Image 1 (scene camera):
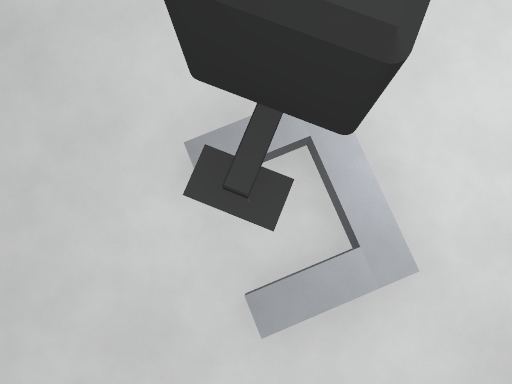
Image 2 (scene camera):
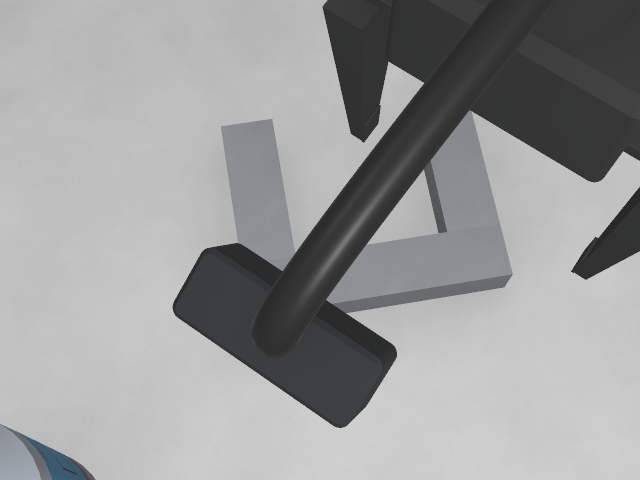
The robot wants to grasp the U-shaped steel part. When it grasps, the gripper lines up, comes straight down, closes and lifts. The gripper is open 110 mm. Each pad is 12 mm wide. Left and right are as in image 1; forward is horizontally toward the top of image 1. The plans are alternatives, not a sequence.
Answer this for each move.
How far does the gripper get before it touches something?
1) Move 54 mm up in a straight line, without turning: All the way
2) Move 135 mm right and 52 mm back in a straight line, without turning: All the way
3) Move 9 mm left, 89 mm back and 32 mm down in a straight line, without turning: About 52 mm
